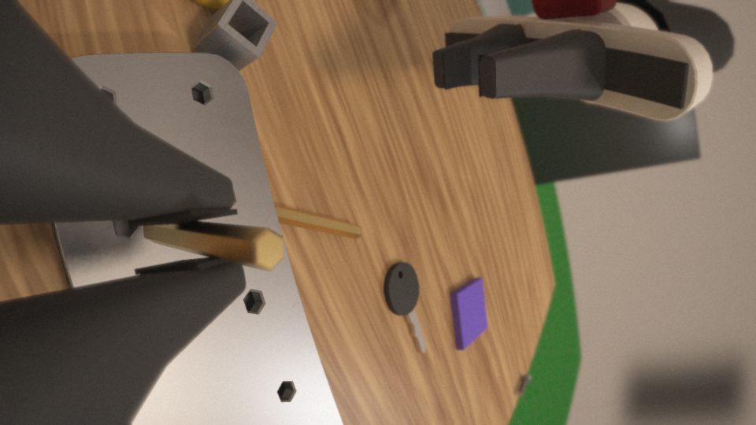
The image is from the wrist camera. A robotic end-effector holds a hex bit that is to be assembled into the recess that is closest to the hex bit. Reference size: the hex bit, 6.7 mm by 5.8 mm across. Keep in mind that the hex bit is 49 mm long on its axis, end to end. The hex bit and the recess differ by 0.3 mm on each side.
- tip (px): (153, 229)
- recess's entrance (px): (126, 223)
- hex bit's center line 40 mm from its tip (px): (238, 244)
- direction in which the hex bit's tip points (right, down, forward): [-0.81, -0.01, 0.58]
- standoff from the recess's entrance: 0.8 cm
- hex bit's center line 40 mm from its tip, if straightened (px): (232, 210)
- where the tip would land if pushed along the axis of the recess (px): (143, 232)
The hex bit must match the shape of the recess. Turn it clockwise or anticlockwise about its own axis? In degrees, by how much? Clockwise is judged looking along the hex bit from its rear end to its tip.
anticlockwise, 9°
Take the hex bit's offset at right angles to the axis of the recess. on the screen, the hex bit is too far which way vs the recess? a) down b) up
a
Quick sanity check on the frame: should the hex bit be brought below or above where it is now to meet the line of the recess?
Above
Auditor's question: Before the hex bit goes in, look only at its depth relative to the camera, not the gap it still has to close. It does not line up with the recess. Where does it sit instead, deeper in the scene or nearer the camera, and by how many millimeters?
Deeper in the scene, 4 mm
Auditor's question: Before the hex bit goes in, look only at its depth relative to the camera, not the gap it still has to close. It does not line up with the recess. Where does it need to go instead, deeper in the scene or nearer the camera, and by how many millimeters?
Nearer the camera, 4 mm
